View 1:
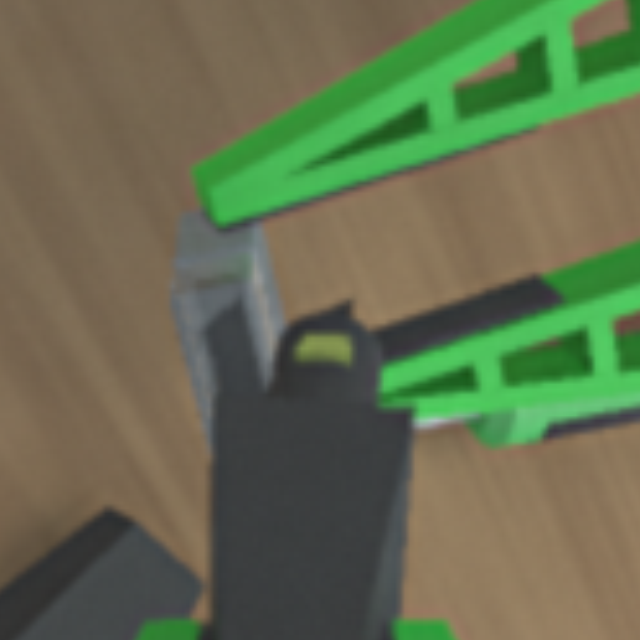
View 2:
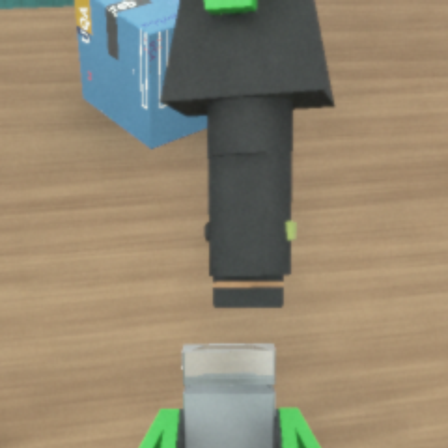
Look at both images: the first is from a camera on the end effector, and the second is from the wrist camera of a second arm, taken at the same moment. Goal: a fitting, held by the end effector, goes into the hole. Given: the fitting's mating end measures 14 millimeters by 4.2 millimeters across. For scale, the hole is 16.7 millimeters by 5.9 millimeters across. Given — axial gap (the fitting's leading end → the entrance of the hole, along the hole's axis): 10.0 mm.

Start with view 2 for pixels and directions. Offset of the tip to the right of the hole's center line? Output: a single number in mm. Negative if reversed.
4.4

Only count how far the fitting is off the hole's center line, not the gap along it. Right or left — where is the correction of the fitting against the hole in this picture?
Left

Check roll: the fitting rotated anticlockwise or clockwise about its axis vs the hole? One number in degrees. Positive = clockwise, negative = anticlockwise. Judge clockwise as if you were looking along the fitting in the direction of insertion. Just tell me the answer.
14

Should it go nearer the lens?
No

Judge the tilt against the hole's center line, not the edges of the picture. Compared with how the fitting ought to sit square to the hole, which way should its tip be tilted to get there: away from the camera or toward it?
Away from the camera

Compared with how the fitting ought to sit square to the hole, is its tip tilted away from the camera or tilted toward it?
Toward it
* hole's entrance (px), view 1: [232, 374]
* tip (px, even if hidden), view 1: [329, 358]
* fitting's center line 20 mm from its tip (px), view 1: [318, 457]
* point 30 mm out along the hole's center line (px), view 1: [225, 516]
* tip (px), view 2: [250, 307]
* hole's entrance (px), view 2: [228, 347]
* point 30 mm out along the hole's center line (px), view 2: [228, 201]
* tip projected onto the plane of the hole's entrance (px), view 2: [250, 357]
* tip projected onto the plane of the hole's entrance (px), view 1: [328, 315]
